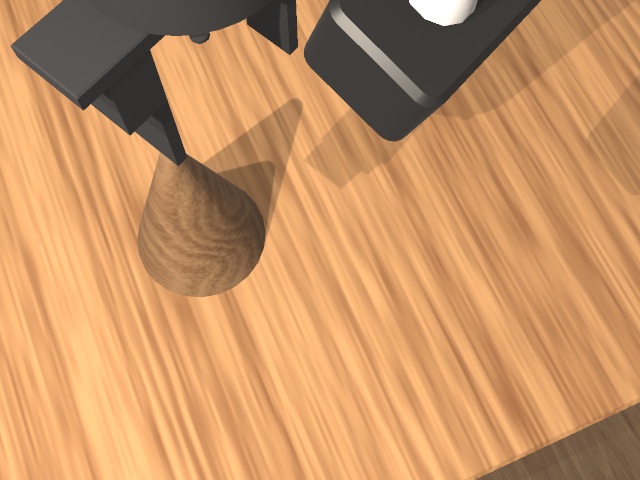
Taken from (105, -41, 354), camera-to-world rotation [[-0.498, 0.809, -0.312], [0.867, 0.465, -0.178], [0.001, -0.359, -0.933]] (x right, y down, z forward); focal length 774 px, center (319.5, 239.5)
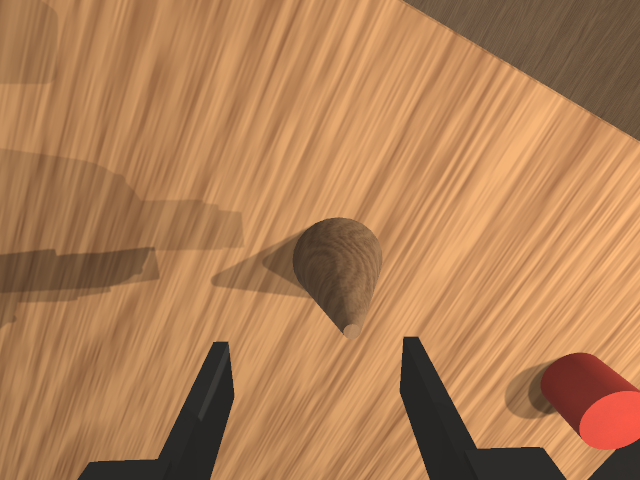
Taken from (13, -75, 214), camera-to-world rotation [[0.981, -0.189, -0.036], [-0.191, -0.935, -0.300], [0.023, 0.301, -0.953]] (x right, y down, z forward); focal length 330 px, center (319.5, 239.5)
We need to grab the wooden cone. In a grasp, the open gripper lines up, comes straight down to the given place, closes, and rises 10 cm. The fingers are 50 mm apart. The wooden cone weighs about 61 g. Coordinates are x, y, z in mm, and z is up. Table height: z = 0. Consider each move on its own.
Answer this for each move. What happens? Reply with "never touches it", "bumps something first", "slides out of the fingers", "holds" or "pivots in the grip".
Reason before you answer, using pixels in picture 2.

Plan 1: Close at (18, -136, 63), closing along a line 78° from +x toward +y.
Open fingertips: (344, 307) and (349, 212)
Their height above the table: 63 mm
Way in: a finger hits the wooden cone at (345, 336).
Answer: bumps something first

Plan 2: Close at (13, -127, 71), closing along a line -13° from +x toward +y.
Open fingertips: (281, 251) and (389, 254)
Their height above the table: 71 mm
Way in: clear.
Between the pads: nothing. They close 13 mm to the side of it.
Answer: never touches it

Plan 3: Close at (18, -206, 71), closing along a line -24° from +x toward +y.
Open fingertips: (325, 378) and (415, 394)
Their height above the table: 71 mm
Way in: clear.
Between the pads: nothing. They close 21 mm to the side of it.
Answer: never touches it
